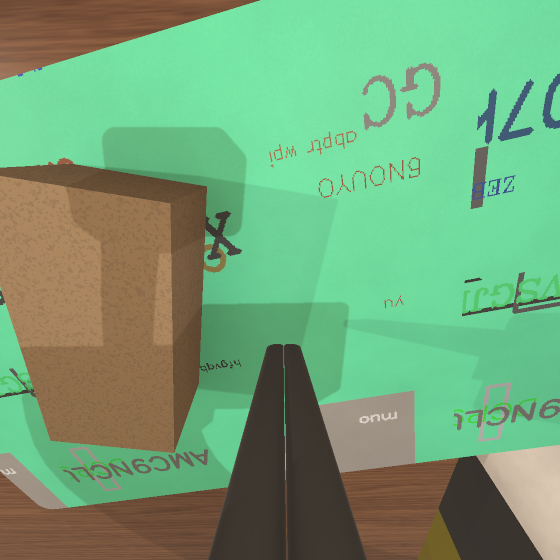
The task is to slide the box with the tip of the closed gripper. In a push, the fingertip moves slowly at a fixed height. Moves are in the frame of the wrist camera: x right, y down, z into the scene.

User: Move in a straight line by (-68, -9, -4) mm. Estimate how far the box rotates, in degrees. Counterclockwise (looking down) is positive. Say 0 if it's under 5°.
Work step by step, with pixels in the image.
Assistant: The push goes from (283, 348) to (108, 327).
In the image, it goes mostly left.
The center of mass is at (126, 317). Projected to the push's height, it's at (116, 327).
The push's line passes through the center of mass.
Pushing left, through the center of mass, slides it with almost no turn.
Answer: 0
